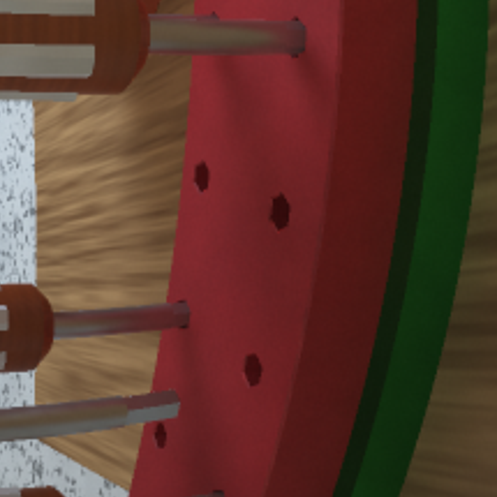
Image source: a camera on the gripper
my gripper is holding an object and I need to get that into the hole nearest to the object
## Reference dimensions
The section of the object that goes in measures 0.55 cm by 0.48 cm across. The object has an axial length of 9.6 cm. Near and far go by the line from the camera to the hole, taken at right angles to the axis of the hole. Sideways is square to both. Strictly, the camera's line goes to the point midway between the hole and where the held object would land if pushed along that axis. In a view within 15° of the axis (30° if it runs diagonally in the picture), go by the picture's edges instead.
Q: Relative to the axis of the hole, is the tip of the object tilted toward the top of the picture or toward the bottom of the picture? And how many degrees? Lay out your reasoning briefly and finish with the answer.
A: Tip at (173, 403)
20 mm back along its center line: (63, 418)
If it were straight, that would be at (61, 416)
The difference has a component of 2.6 px toward the bottom of the picture
At about 6.03 px/mm, that's 2.6 / 6.03 = 0.4 mm
Its tail end leans asin(0.4 / 20) = 1° that way, so its tip points toward the top of the picture
Answer: 1° up
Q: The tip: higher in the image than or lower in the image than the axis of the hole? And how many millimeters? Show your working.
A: Tip at (173, 403), hole at (251, 370)
Gap along the axis ≈ 16.1 mm
Pushed straight in, it lands at (254, 390)
Its miss has a component of 19.7 px toward the bottom of the picture
Scale that way ≈ 5.54 px/mm
Offset = 19.7 / 5.54 = 3.6 mm
Answer: 3.6 mm lower
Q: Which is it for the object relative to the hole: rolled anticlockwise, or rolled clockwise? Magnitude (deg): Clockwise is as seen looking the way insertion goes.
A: Can't tell exactly from this view: somewhere between 22° clockwise and 11° anticlockwise. I'd look again from closer, or from another side.
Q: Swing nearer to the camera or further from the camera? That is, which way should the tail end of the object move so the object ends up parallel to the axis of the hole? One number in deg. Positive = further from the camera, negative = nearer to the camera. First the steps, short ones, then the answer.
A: If it were straight, the object would be seen about 63° from end-on
It's seen about 61° from end-on
Its tail end leans 63 - 61 = 2° nearer to the camera, so its tip points further from the camera
Answer: 2
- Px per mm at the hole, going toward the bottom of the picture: 5.5
